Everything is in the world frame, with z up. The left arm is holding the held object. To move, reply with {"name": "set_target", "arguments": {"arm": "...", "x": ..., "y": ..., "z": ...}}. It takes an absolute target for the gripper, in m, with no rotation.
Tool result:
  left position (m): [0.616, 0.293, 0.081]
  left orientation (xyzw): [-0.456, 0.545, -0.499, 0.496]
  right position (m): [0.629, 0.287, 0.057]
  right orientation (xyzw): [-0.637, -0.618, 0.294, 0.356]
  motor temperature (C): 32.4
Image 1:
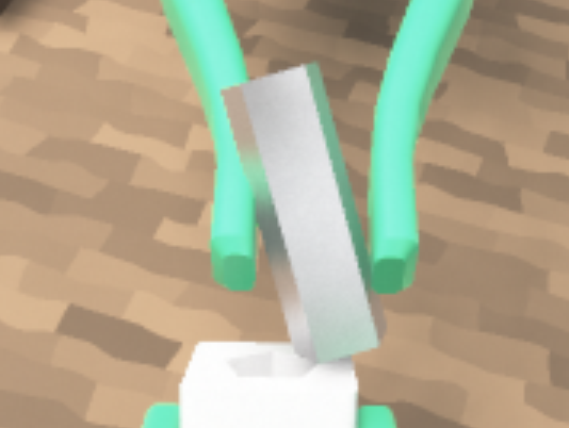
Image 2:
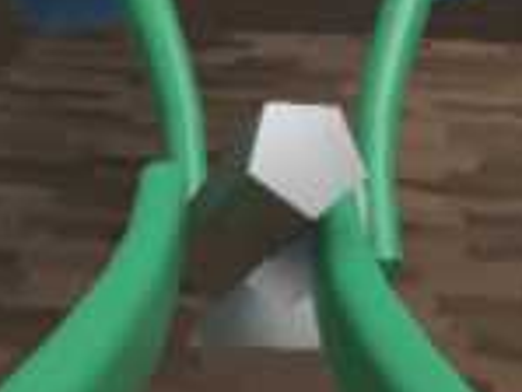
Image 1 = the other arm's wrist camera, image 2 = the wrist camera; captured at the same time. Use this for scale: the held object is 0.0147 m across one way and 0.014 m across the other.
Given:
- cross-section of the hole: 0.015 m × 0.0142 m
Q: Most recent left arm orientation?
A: [-0.456, 0.545, -0.499, 0.496]
